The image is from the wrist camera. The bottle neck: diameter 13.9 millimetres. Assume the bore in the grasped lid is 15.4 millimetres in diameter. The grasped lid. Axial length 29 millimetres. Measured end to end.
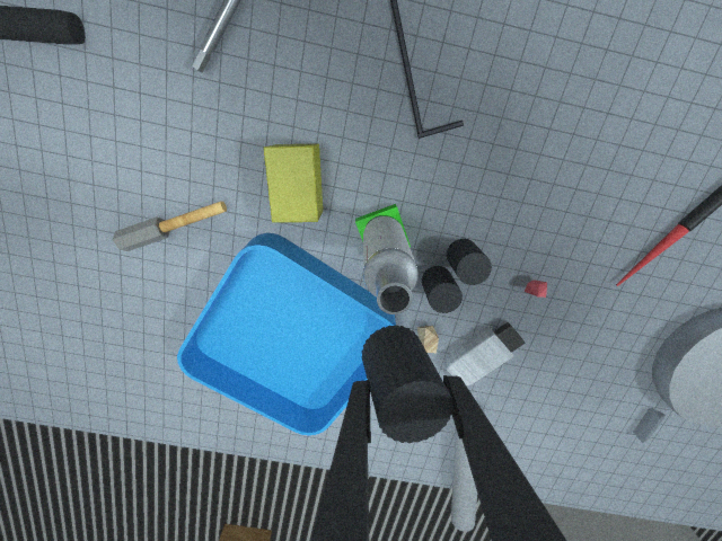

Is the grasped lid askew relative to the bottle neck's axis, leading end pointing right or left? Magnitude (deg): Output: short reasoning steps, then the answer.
Leading end at [391, 351]
20 mm back along its center line: [407, 391]
If it were straight, that would be at [396, 392]
The difference has a component of 10.7 px right
At about 3.54 px/mm, that's 10.7 / 3.54 = 3.0 mm
Its tail end leans asin(3.0 / 20) = 9° that way, so its leading end points left
Answer: Left, 9°

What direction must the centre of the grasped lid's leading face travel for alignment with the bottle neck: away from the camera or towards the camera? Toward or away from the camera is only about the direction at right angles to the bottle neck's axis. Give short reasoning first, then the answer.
Leading end at [391, 351], bottle neck at [394, 299]
Gap along the axis ≈ 24.2 mm
Pushed straight on, it lands at [387, 316]
Its miss has a component of 16.2 px away from the camera
Scale that way ≈ 2.27 px/mm
Offset = 16.2 / 2.27 = 7.1 mm
Answer: Towards

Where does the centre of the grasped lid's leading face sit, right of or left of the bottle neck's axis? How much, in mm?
Left, 3.8 mm
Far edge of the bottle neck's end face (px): [396, 314]
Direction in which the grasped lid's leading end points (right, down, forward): [-0.14, -0.36, 0.92]
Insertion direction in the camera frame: [0.01, -0.37, 0.93]
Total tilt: 9°
